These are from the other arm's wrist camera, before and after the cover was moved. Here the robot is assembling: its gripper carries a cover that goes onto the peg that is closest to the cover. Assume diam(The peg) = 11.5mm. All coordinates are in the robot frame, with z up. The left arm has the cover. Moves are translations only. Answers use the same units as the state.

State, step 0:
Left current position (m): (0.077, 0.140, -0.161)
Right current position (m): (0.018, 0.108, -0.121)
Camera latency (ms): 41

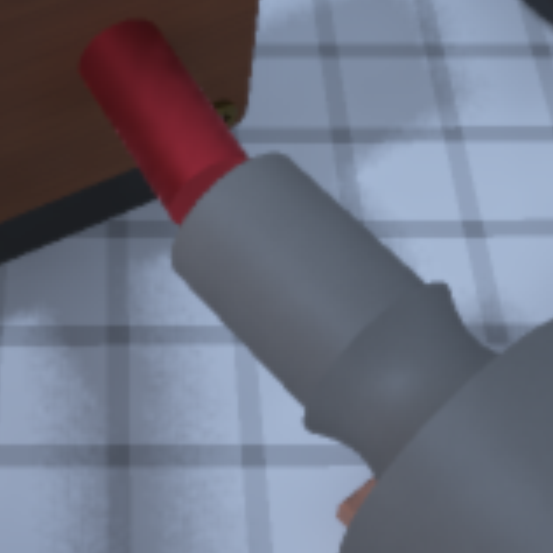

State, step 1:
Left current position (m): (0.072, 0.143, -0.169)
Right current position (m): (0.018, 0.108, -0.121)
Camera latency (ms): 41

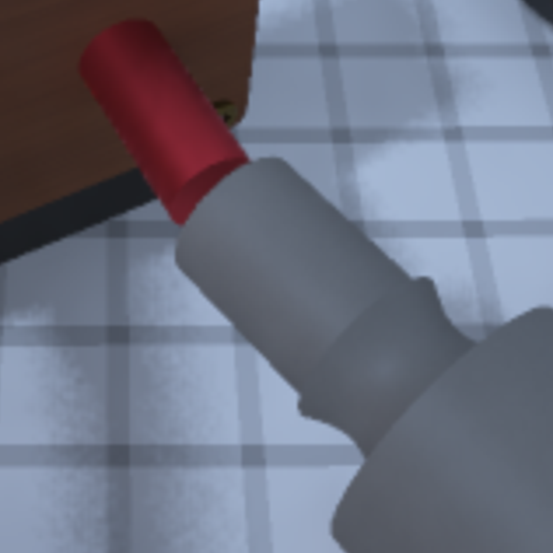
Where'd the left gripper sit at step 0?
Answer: (0.077, 0.140, -0.161)
